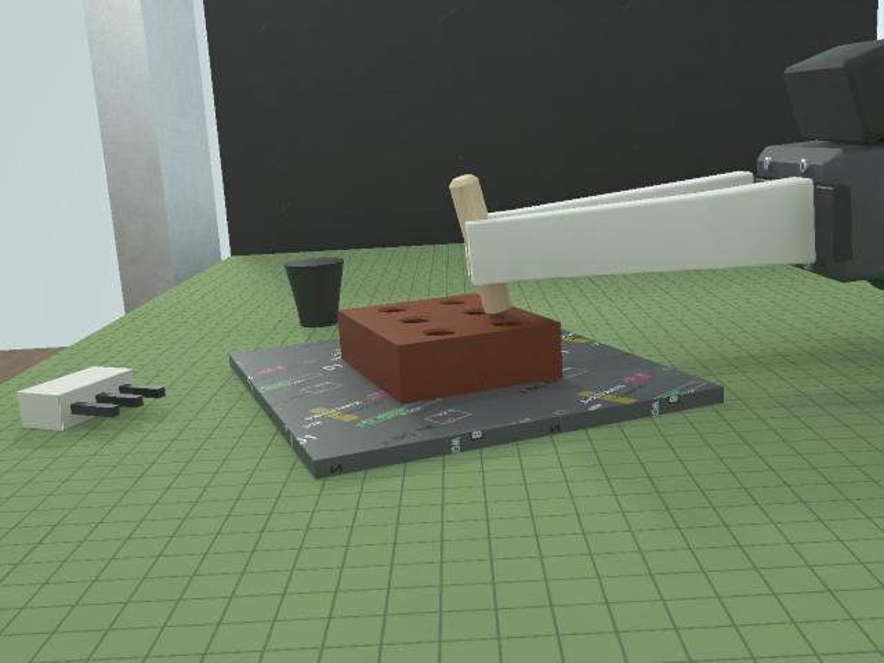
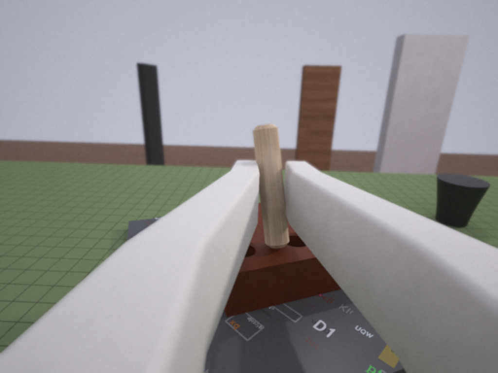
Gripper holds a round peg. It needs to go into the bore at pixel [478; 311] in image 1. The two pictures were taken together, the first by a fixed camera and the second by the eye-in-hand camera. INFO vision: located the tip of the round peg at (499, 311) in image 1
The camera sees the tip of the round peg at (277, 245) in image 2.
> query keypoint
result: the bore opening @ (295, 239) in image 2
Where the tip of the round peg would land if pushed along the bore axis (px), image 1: (499, 314)
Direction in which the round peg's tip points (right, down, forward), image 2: [0.12, 0.99, 0.11]
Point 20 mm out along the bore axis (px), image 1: (476, 260)
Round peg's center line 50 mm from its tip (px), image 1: (464, 185)
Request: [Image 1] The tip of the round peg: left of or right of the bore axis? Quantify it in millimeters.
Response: Right, 7.9 mm
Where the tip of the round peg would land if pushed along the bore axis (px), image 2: (277, 247)
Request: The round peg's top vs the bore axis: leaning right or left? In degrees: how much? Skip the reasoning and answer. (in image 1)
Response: Left, 12 deg
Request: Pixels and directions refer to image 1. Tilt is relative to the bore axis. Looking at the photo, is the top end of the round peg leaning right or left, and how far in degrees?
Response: Left, 12°
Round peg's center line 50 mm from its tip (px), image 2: (265, 132)
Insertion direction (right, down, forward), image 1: [0.06, 0.97, 0.22]
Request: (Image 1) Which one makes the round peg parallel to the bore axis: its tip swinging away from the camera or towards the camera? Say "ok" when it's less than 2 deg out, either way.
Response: Towards
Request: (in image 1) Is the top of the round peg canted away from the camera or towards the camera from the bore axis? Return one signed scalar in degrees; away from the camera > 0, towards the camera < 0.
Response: -9
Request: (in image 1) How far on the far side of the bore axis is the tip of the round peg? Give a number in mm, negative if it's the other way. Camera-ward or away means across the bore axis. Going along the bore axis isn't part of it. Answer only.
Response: -8.8
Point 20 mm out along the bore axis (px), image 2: (299, 200)
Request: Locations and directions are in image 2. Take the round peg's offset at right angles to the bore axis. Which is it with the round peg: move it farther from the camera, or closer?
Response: Move it farther from the camera, 8.8 mm.
